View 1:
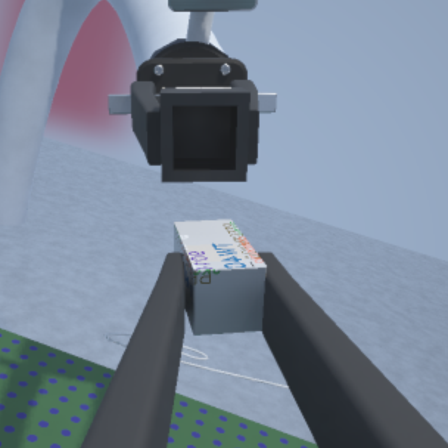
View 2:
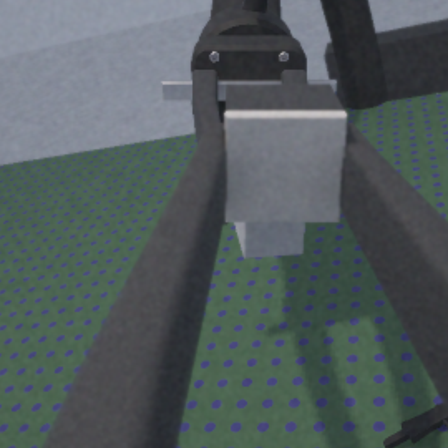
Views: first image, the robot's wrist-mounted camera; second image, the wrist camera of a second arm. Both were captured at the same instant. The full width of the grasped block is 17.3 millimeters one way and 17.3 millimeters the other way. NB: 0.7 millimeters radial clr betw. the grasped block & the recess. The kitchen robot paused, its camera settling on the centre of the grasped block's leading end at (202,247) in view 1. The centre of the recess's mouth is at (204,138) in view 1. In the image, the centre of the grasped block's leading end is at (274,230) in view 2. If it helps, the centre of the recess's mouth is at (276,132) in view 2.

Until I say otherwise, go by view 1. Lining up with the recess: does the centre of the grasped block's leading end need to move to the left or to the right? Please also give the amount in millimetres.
0 mm
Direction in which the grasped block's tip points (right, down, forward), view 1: [-0.12, -0.37, 0.92]

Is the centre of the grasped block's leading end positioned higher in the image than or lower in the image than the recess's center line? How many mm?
32 mm lower

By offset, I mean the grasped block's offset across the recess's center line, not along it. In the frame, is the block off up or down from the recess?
down
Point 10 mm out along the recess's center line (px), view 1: (206,144)
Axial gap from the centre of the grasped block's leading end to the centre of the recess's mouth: 6 mm
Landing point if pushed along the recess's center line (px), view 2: (276,241)
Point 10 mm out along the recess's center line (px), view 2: (274,119)
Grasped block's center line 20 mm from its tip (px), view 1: (215,273)

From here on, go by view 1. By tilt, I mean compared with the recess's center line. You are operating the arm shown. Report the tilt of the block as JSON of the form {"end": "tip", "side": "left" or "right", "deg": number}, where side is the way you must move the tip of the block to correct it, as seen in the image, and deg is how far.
{"end": "tip", "side": "right", "deg": 7}

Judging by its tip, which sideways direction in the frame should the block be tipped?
Right
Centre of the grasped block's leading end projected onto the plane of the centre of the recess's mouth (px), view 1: (201,241)
